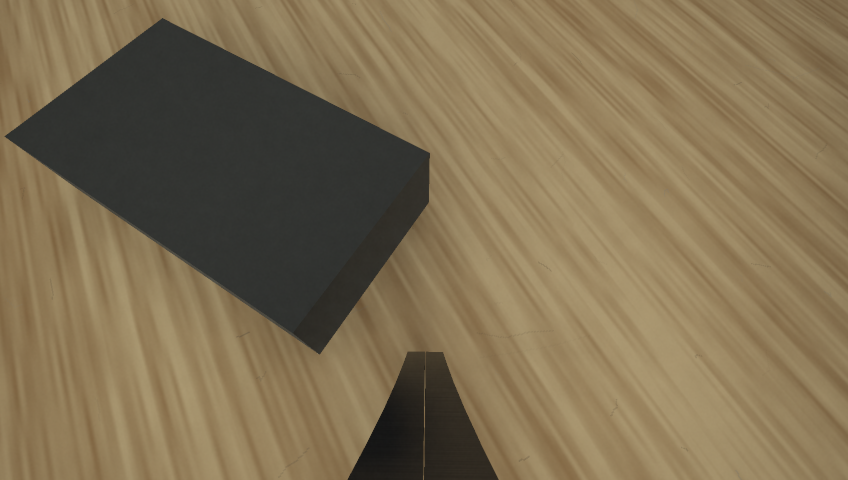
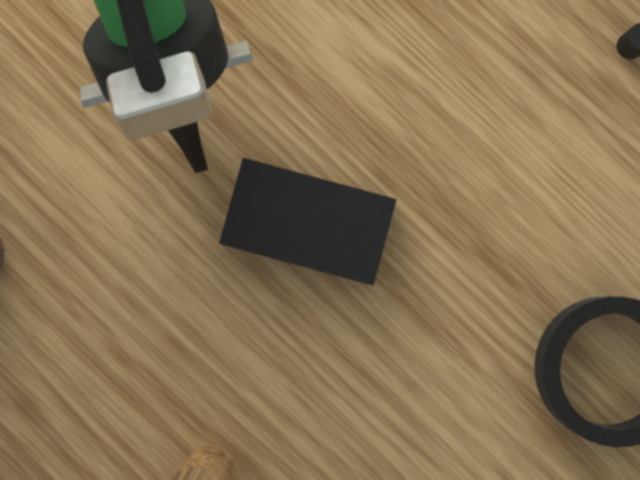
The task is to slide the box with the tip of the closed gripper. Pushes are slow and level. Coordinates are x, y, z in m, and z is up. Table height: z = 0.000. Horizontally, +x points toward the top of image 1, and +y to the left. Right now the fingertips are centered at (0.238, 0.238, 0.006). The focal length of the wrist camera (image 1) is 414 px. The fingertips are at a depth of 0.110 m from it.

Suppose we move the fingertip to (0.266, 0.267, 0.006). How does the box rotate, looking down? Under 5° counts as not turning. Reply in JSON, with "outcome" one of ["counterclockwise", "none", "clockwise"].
{"outcome": "none"}

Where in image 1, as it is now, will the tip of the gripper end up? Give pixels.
(325, 272)

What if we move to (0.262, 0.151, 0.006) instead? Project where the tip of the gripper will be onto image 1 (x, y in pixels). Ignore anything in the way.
(723, 287)

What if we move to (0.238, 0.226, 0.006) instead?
(469, 372)
